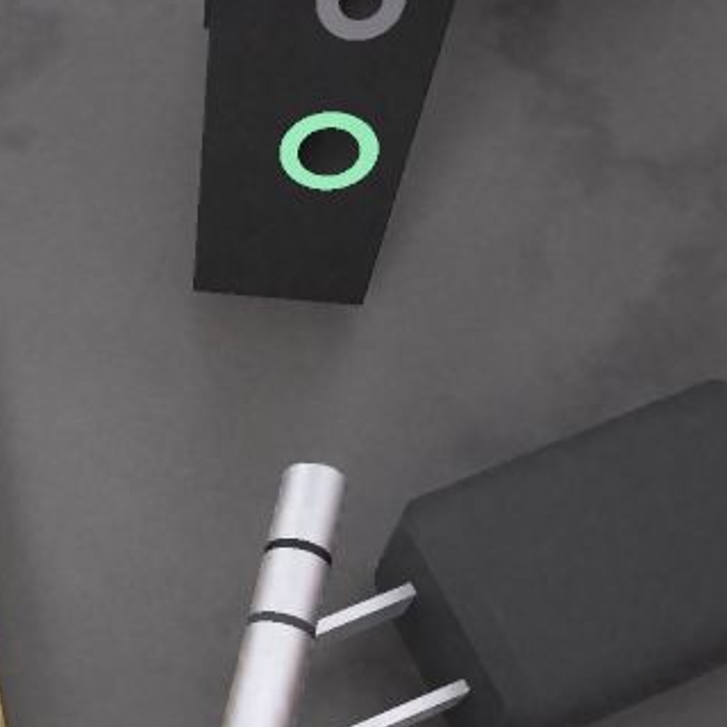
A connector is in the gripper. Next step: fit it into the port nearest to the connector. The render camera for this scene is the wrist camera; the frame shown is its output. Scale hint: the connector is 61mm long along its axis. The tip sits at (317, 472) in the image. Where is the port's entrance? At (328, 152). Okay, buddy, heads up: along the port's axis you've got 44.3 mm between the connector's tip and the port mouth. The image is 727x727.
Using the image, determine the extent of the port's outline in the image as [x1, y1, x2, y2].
[297, 127, 360, 176]
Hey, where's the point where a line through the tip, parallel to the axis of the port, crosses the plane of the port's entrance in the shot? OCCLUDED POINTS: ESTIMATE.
(340, 111)
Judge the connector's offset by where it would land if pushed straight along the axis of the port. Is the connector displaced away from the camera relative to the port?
No
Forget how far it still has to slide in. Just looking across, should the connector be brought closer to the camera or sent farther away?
farther away
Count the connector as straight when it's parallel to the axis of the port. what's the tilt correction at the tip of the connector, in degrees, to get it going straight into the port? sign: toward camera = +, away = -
+2°
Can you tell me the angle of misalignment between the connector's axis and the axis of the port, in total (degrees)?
8°
